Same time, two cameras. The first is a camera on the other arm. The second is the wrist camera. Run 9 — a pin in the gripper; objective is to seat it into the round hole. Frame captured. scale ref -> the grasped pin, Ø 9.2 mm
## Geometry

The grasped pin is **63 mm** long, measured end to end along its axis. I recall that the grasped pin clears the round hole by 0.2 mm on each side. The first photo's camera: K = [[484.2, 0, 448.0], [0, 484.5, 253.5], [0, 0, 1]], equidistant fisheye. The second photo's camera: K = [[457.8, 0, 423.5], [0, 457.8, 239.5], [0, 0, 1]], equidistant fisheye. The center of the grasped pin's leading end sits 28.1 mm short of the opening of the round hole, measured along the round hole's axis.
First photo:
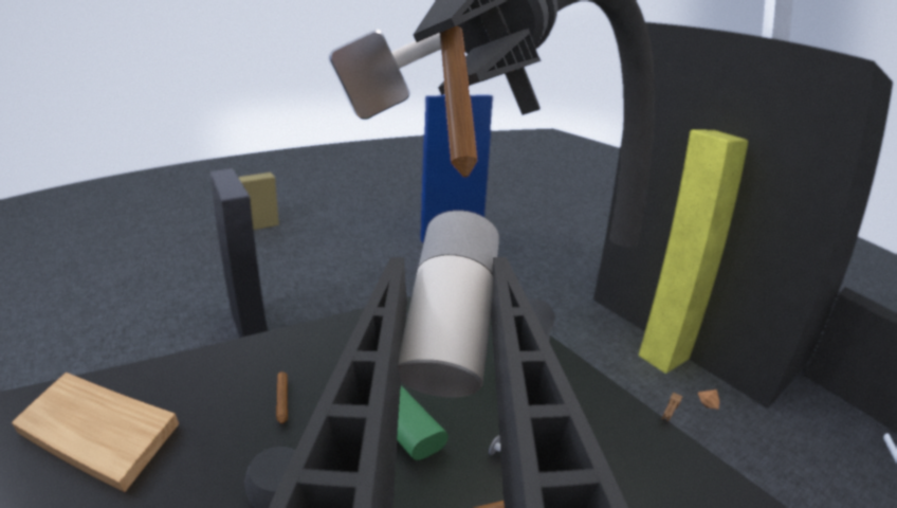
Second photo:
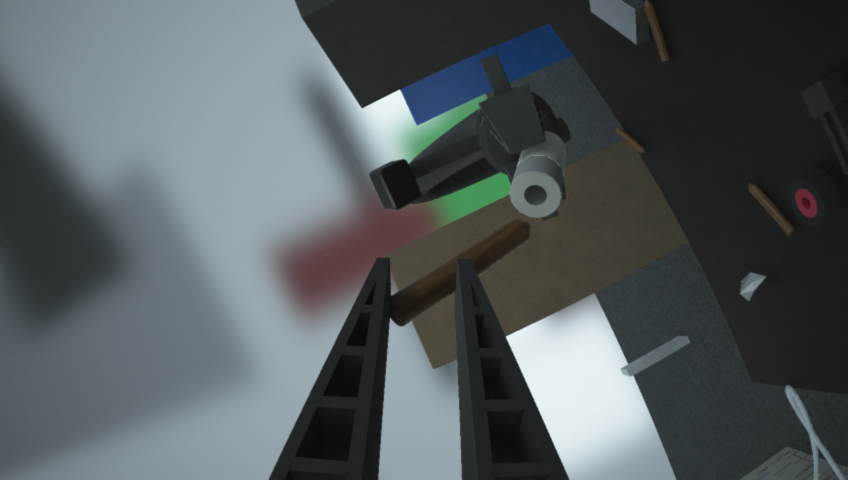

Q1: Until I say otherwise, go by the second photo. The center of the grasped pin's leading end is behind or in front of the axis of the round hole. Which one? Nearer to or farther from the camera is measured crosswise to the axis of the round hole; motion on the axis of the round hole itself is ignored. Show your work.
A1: The second photo: tip at (528, 225), round hole at (535, 195)
The first photo: tip at (465, 176), round hole at (463, 235)
Let g be the gap along the axis, d the offset away from the second photo's camera, and s the offset to the right in the second photo
s ≈ -0.3 mm
In the second photo it looks 11.1 mm out along the axis: 0.48 g + 0.88 d = 11.1
In the first photo it looks 20.5 mm out along the axis: 0.76 g + 0.38 d - 0.53 s = 20.5
Solving: g = 28.1 mm, d = -2.7 mm
Answer: in front
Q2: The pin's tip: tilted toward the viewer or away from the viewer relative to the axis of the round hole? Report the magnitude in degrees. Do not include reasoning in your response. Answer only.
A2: 3 deg toward
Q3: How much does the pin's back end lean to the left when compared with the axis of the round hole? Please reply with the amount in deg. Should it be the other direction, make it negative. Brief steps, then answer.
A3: Tip at (528, 225)
50 mm back along its center line: (428, 291)
If it were straight, that would be at (505, 319)
The difference has a component of 84.3 px to the left
At about 3.45 px/mm, that's 84.3 / 3.45 = 24.4 mm
Its back end leans asin(24.4 / 50) = 29° that way, so its tip points to the right
Answer: 29
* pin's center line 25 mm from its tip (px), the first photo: (459, 113)
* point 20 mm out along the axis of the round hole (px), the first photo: (470, 190)
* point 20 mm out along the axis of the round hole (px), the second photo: (530, 220)
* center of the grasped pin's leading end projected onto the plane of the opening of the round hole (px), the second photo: (535, 189)
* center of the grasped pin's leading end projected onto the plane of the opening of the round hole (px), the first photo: (454, 236)
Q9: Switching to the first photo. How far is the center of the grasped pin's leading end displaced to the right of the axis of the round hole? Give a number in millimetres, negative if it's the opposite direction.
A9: -2.4
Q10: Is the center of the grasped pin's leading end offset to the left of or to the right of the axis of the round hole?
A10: left
